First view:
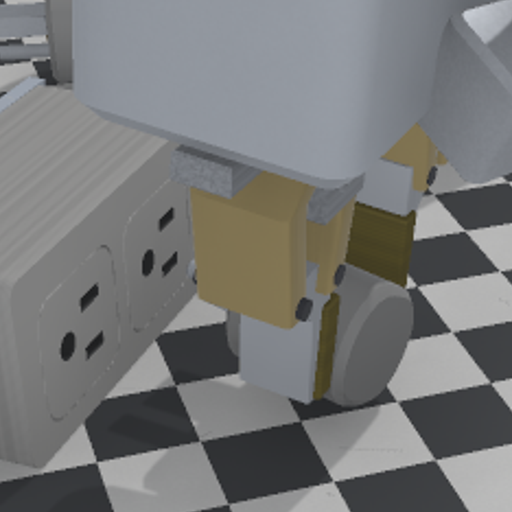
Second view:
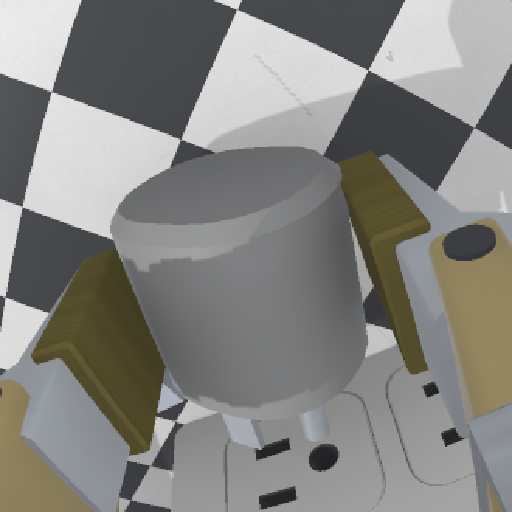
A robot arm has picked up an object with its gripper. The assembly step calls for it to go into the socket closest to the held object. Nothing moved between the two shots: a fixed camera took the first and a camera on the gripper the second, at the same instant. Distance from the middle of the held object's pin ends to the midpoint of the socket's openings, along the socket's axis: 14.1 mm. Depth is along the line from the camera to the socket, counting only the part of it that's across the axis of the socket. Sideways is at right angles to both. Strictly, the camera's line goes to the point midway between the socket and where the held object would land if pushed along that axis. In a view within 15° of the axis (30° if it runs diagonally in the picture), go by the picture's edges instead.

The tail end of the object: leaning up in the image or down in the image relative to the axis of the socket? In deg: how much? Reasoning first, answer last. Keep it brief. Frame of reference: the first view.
Tip at (204, 269)
30 mm back along its center line: (307, 316)
If it were straight, that would be at (321, 292)
The difference has a component of 26.7 px down in the image
At about 4.35 px/mm, that's 26.7 / 4.35 = 6.1 mm
Its tail end leans asin(6.1 / 30) = 12° that way, so its tip points up in the image
Final answer: down, 12°

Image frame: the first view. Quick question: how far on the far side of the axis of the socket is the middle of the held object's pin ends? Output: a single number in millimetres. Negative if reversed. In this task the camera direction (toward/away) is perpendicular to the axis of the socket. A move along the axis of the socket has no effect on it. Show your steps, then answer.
The first view: tip at (204, 269), socket at (158, 251)
The second view: tip at (289, 426), socket at (297, 465)
Let g be the gap along the axis, d the offset away from the first view's camera, and s the offset downward in the first view
s ≈ 2.3 mm
In the first view it looks 11.3 mm out along the axis: 0.91 g + 0.42 d = 11.3
In the second view it looks 3.8 mm across the axis (right is positive): -0.5 d + 0.86 s = 3.8
Solving: g = 14.1 mm, d = -3.6 mm
Final answer: -3.6

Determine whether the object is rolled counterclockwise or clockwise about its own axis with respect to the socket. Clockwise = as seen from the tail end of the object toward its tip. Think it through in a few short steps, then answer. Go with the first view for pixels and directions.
Across its tip, its midline runs from (193, 297) to (214, 242)
Matched to the socket, that would run from (203, 294) to (205, 244)
So it's rolled about 32° clockwise
Final answer: clockwise

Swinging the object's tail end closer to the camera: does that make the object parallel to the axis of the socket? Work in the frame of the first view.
no
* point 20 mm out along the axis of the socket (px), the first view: (234, 265)
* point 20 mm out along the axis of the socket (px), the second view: (254, 417)
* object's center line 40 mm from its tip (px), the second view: (236, 242)
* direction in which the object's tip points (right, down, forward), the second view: [0.23, 0.88, 0.41]
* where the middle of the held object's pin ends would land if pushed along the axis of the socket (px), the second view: (316, 459)
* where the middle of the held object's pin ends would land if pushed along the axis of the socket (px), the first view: (151, 259)

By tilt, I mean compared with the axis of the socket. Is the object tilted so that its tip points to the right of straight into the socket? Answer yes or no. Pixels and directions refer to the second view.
no

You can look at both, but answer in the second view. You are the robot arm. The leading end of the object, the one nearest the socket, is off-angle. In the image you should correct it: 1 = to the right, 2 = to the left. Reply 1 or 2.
1
